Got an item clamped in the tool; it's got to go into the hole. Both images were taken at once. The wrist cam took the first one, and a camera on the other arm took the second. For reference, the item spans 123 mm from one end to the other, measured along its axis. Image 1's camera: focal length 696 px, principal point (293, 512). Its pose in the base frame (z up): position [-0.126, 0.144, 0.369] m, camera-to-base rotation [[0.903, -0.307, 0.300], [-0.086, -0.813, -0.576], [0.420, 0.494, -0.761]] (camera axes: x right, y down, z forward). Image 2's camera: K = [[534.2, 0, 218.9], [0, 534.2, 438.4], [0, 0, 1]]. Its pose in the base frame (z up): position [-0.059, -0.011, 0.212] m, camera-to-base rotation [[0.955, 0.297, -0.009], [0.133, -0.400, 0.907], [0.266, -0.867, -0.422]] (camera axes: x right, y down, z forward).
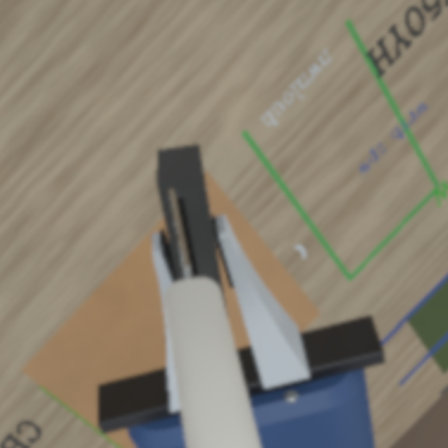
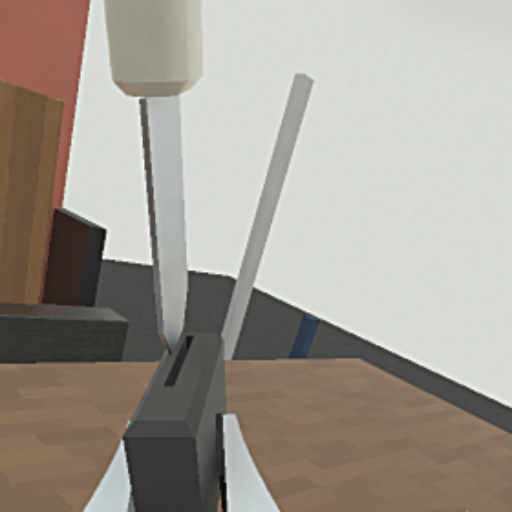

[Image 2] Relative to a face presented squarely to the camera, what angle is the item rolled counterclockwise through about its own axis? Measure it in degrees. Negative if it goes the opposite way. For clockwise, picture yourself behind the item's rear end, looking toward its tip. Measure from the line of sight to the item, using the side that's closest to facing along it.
-12.7

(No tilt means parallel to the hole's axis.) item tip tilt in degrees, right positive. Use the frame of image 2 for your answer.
-1.8

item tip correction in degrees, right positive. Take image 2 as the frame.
1.8

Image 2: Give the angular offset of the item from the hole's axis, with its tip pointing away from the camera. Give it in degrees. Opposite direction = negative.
6.1

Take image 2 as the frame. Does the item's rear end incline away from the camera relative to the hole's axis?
No

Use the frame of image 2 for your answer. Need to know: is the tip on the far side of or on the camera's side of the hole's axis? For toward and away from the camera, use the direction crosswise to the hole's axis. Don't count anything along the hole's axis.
Far side
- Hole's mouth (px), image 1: (189, 248)
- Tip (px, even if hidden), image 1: (177, 225)
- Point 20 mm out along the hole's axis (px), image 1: (192, 279)
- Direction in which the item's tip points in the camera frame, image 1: [-0.20, -0.73, 0.66]
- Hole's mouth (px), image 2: (180, 358)
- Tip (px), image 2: (176, 340)
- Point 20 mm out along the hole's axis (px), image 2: (171, 259)
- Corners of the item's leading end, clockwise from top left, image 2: (180, 327), (183, 327), (171, 354), (169, 354)
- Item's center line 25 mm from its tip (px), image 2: (169, 221)
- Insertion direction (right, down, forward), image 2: [0.05, 0.85, 0.52]
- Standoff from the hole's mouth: 1.3 mm
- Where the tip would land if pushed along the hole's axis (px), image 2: (177, 346)
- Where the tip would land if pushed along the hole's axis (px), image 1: (177, 223)
